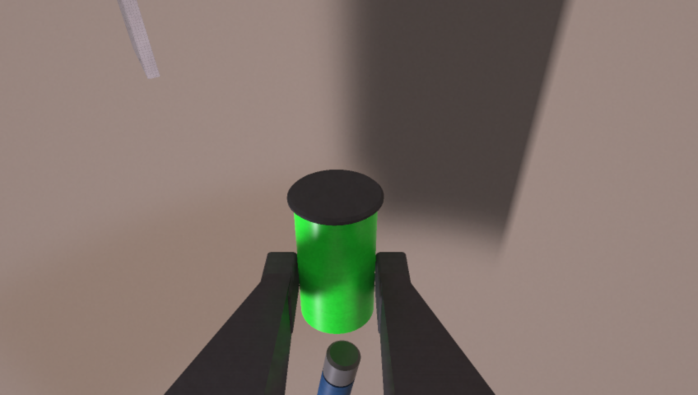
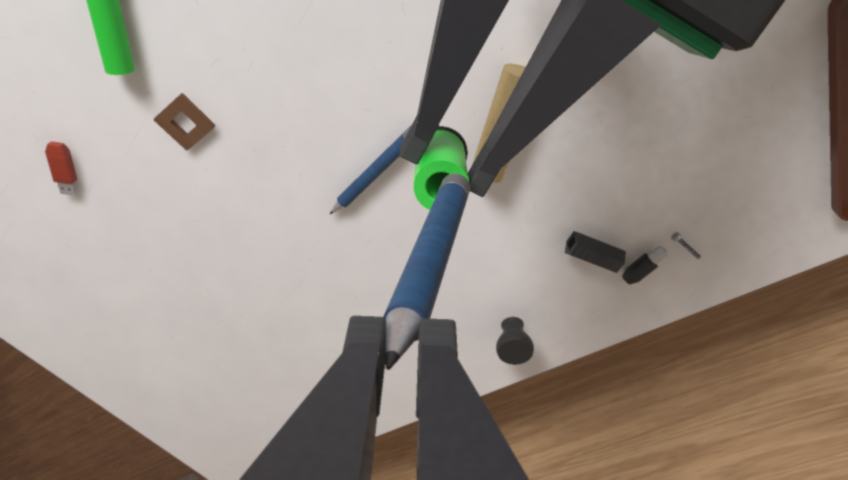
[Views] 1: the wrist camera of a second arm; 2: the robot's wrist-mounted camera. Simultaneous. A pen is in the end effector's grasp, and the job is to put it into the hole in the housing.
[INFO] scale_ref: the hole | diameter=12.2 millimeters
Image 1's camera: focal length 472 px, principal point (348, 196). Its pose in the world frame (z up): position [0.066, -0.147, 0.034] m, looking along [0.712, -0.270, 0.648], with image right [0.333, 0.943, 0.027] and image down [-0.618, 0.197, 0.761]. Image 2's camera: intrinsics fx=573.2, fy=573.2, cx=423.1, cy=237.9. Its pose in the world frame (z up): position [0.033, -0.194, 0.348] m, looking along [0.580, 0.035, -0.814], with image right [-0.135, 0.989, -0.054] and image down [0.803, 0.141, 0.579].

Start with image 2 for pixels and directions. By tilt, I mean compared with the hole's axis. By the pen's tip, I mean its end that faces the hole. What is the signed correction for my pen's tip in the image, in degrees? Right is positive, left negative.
-10°
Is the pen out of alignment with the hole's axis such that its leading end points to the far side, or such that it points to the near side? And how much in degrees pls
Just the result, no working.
1° to the far side
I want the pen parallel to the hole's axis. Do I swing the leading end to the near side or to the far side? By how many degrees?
1° to the near side
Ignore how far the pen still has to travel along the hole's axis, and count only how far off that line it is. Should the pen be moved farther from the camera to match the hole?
Yes
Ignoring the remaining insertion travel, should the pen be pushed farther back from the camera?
Yes.
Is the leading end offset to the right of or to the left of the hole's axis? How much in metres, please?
0.006 m right
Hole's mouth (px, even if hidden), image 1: (337, 305)
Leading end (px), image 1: (344, 353)
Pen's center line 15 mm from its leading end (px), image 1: (337, 380)
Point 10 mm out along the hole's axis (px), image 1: (337, 328)
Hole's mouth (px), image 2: (441, 187)
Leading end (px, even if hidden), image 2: (456, 186)
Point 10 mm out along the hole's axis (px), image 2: (441, 197)
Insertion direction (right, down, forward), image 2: [0.01, -0.47, 0.88]
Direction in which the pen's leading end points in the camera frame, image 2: [0.19, -0.45, 0.87]
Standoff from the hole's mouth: 0.013 m
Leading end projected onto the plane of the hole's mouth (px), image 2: (455, 173)
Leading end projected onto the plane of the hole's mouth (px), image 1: (343, 324)
